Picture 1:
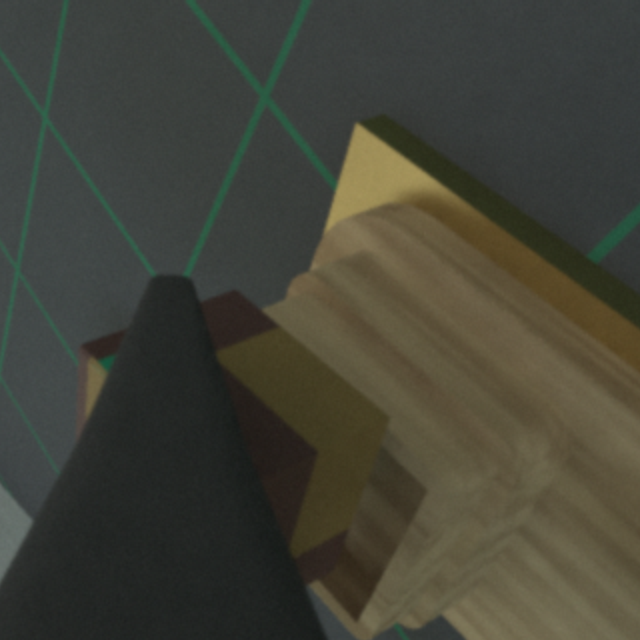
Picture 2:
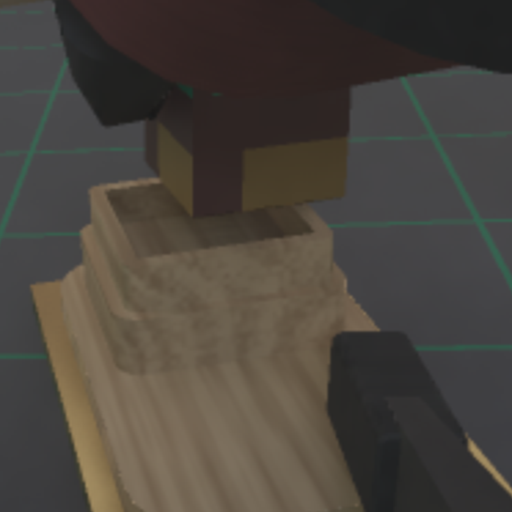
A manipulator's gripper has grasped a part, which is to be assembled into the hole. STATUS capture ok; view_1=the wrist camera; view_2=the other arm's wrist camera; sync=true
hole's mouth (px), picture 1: [311, 483]
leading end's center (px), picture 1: [288, 431]
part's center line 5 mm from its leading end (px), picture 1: [254, 447]
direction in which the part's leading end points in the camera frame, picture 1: [0.82, -0.37, 0.44]
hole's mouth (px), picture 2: [203, 210]
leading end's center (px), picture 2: [240, 180]
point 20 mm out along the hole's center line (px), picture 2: [198, 85]
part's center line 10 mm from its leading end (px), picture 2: [241, 119]
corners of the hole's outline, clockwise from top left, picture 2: [103, 190], [260, 168], [315, 232], [137, 258]
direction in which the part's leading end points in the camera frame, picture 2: [0.03, 0.91, 0.41]
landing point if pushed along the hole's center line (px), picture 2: [240, 195]
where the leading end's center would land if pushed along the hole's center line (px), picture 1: [305, 423]
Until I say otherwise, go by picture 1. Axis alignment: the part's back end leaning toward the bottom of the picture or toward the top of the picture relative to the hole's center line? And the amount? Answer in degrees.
up, 1 degree
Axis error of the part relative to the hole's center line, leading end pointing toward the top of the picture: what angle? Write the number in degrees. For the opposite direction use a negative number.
-1
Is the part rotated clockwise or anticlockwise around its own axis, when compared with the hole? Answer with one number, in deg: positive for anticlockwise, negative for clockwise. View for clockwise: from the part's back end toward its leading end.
4
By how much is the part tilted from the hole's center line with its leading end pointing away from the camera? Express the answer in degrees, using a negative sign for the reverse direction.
2
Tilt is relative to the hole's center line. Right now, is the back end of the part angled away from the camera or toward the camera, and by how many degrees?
Toward the camera, 2 degrees
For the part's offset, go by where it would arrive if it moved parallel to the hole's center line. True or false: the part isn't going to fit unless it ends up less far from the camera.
False
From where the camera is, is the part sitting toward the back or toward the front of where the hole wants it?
front
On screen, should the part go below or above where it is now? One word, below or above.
below
